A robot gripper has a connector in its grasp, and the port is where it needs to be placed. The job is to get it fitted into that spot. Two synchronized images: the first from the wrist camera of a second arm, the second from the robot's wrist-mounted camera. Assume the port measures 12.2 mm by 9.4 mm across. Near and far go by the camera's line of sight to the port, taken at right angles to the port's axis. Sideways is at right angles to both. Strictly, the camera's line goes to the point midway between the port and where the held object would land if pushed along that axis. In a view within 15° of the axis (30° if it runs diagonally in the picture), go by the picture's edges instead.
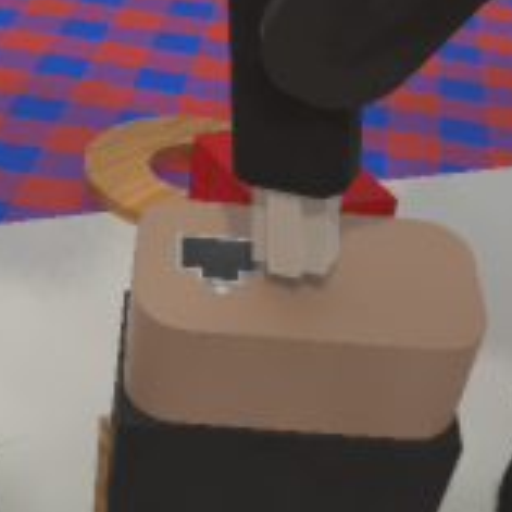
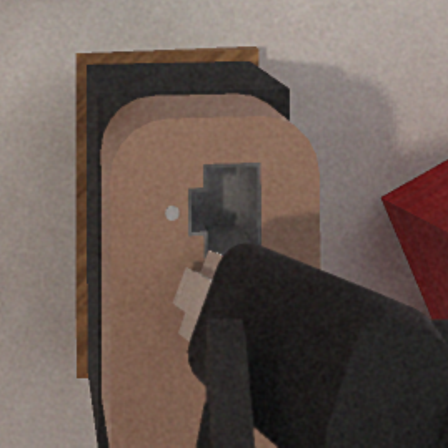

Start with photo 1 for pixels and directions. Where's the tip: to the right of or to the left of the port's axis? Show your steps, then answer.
Tip at (295, 257), port at (220, 254)
Gap along the axis ≈ 3.3 mm
Pushed straight in, it lands at (292, 274)
Its miss has a component of 74.5 px to the right
Scale that way ≈ 6.43 px/mm
Offset = 74.5 / 6.43 = 11.6 mm
Answer: Right
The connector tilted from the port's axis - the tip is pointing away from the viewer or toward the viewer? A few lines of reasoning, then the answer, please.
Tip at (295, 257)
20 mm back along its center line: (296, 142)
If it were straight, that would be at (317, 153)
The difference has a component of 10.0 px away from the viewer
At about 4.08 px/mm, that's 10.0 / 4.08 = 2.5 mm
Its back end leans asin(2.5 / 20) = 7° that way, so its tip points toward the viewer
Answer: Toward
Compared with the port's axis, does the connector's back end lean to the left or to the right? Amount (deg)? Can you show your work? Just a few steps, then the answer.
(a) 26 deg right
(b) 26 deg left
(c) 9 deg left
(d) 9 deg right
Tip at (295, 257)
20 mm back along its center line: (296, 142)
If it were straight, that would be at (317, 153)
The difference has a component of 21.7 px to the left
At about 6.9 px/mm, that's 21.7 / 6.9 = 3.1 mm
Its back end leans asin(3.1 / 20) = 9° that way, so its tip points to the right
Answer: c
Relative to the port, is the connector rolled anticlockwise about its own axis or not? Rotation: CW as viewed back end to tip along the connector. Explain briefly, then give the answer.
Across its tip, its midline runs from (260, 250) to (331, 265)
Matched to the port, that would run from (258, 259) to (333, 256)
So it's rolled about 25° clockwise
Answer: No
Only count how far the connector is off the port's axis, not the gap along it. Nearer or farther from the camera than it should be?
nearer
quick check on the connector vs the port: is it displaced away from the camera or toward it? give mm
toward the camera, 1.3 mm
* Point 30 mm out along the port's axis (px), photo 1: (244, 96)
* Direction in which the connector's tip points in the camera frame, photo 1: [0.12, 0.83, 0.54]
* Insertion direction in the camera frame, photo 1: [0.00, 0.74, 0.67]
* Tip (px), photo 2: (214, 299)
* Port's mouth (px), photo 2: (232, 210)
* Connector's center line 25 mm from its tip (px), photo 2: (277, 337)
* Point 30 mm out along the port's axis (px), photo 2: (276, 275)
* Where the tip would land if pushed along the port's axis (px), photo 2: (210, 291)
